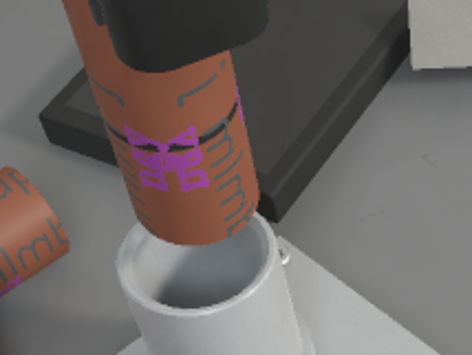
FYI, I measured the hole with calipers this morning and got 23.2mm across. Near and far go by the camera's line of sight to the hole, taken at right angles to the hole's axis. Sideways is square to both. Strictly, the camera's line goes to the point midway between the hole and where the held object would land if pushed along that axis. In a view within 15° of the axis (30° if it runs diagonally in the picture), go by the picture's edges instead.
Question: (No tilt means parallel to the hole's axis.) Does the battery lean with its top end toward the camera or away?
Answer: toward

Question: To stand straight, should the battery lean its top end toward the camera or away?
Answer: away

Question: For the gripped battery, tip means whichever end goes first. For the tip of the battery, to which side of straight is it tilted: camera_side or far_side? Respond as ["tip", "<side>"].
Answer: ["tip", "far_side"]

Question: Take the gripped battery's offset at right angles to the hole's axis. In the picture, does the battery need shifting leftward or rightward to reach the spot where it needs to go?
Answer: It needs shifting leftward.
